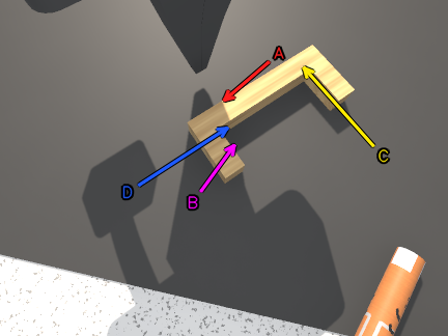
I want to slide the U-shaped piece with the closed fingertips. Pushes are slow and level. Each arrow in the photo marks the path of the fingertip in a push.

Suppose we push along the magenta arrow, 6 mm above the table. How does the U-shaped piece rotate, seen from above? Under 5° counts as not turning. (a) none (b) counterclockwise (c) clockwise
a
